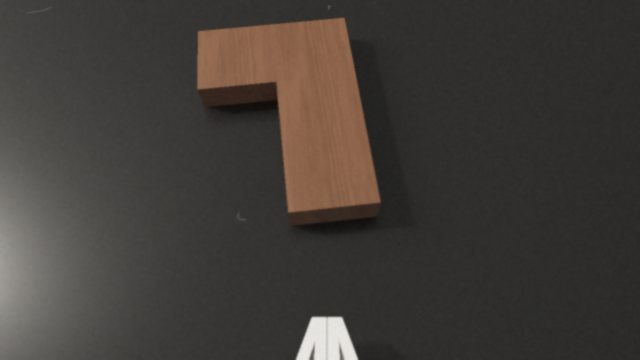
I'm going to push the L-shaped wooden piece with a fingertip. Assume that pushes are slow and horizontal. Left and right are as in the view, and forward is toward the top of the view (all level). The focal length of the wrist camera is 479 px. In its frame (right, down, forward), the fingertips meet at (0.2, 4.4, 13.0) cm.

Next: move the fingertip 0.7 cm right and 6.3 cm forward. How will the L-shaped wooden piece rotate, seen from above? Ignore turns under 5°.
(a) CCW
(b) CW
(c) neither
a
